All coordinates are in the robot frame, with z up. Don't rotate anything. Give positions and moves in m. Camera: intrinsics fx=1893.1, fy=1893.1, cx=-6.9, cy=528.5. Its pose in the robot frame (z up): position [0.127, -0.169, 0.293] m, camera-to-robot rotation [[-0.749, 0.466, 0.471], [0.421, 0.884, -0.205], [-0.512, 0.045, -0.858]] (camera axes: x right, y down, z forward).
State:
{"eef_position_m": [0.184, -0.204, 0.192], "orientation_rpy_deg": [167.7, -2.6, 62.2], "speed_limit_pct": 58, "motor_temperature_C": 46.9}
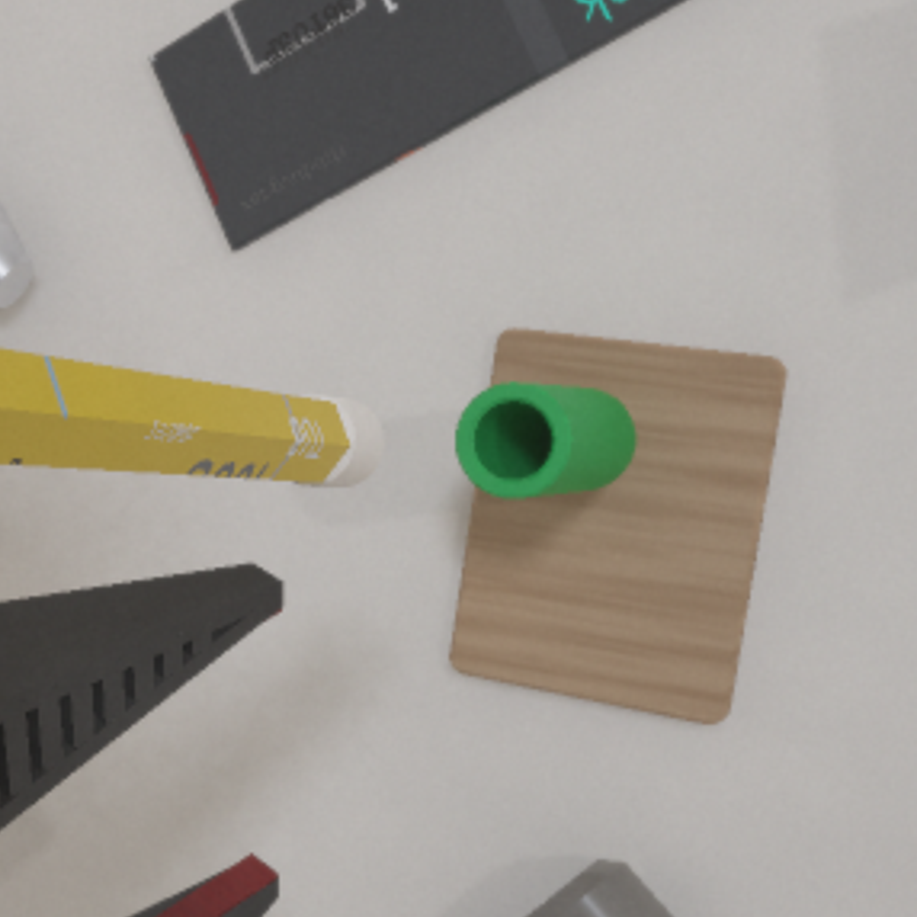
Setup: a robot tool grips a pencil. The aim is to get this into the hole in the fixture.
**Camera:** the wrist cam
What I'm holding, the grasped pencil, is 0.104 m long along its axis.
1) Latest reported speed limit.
58%
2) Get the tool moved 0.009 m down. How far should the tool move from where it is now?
[0.000, 0.000, -0.009]
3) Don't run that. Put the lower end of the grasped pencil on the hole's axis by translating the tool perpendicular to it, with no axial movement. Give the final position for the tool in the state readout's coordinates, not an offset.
[0.185, -0.205, 0.192]
